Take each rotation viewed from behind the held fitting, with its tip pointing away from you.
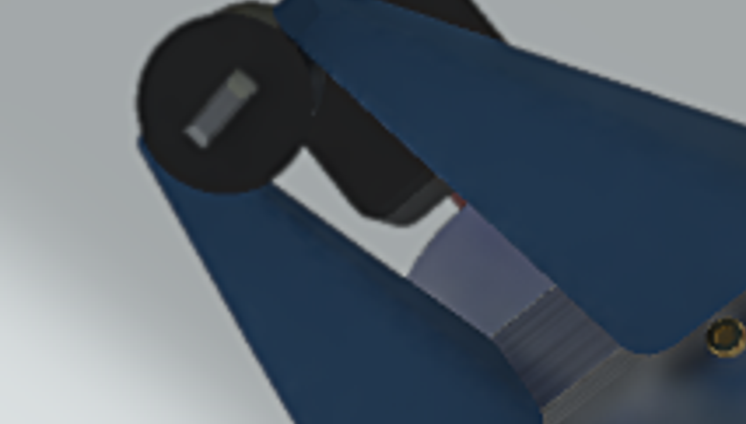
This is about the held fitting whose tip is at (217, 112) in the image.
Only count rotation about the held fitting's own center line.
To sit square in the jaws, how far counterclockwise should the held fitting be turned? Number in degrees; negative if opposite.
7
